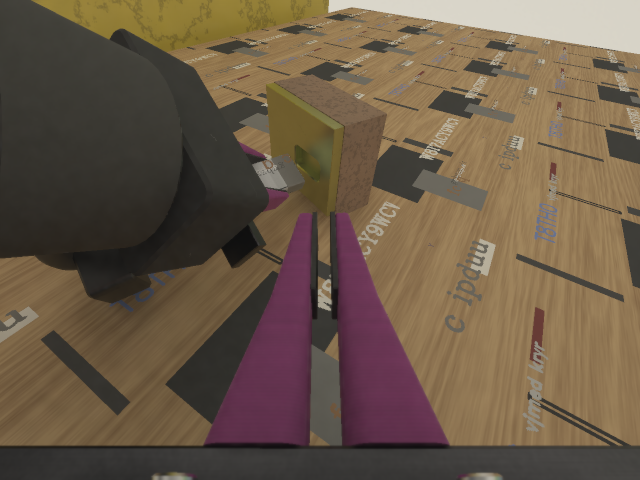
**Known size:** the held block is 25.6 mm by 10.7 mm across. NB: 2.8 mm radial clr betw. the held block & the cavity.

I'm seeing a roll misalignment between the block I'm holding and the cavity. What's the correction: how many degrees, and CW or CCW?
24.6° CCW
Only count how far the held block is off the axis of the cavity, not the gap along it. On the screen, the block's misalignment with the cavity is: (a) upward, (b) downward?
(b) downward
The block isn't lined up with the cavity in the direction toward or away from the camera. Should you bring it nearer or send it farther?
Nearer
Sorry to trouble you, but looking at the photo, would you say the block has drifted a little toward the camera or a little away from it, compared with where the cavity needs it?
away
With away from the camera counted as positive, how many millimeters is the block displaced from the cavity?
3 mm
